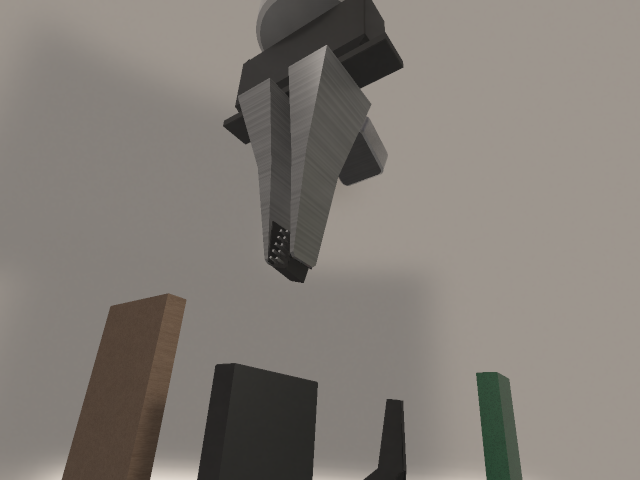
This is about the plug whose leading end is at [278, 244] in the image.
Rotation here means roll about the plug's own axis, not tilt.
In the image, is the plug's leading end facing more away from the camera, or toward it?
Toward
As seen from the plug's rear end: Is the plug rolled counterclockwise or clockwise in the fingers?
Counterclockwise
